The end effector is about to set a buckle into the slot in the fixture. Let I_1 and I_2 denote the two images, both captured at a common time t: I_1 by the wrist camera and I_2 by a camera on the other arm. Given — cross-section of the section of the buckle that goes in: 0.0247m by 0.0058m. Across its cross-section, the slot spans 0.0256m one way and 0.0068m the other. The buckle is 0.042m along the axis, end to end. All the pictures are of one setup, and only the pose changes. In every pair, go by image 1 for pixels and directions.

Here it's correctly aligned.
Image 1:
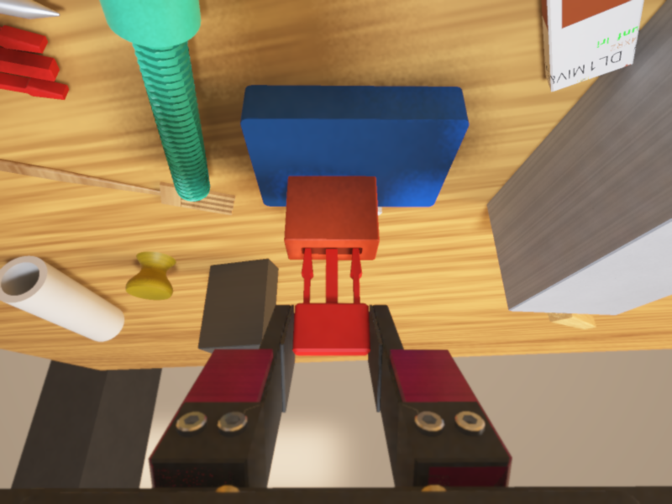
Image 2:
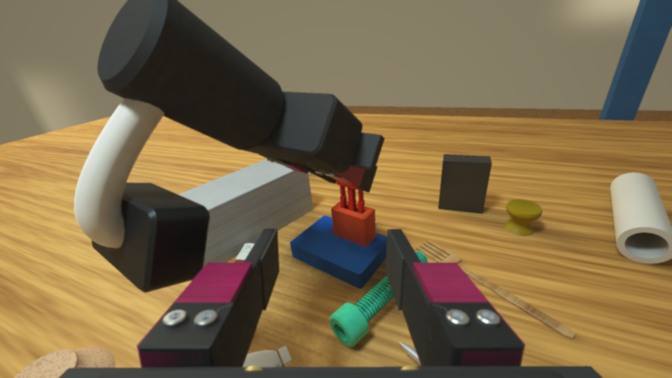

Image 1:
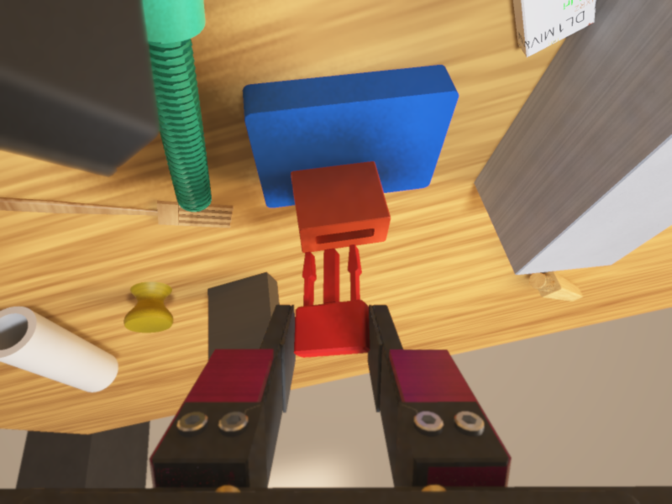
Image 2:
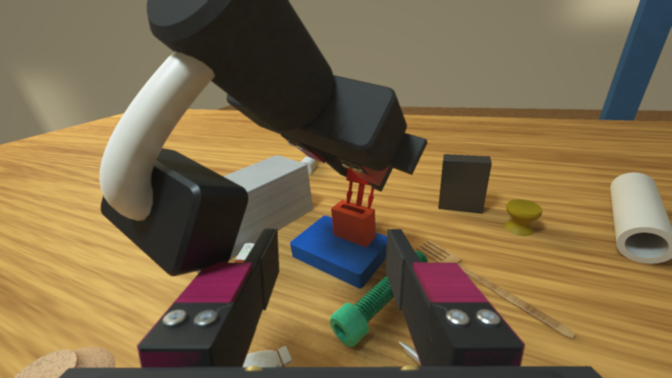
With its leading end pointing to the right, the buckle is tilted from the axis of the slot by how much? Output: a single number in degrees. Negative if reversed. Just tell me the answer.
10
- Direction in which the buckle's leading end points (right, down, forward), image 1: [0.00, -0.90, 0.44]
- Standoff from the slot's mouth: 6.1 mm

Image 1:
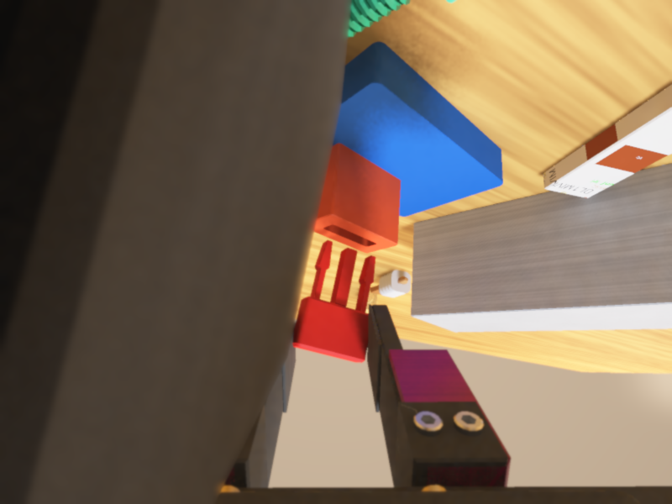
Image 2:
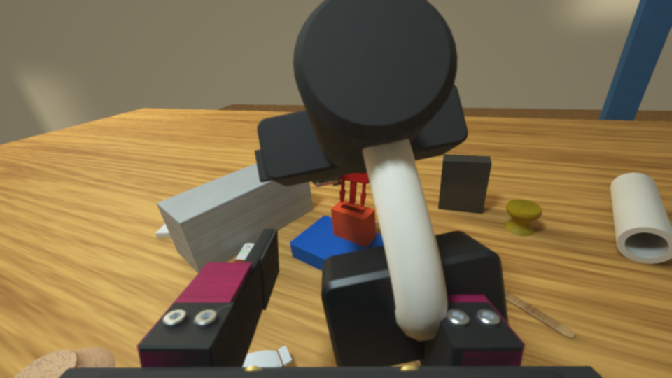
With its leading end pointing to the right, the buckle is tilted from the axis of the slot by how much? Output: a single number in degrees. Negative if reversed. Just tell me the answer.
6
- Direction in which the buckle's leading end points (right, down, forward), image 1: [0.20, -0.92, 0.33]
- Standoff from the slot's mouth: 6.1 mm

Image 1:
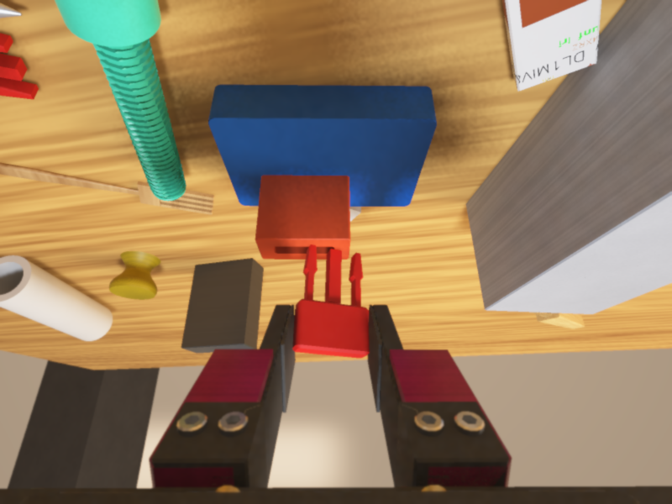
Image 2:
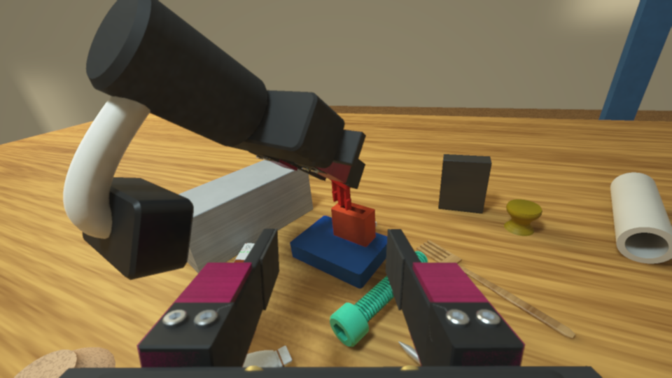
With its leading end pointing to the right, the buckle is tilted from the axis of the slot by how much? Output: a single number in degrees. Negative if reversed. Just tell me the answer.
1
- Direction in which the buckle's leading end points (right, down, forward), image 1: [0.02, -0.89, 0.46]
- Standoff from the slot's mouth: 0.5 mm
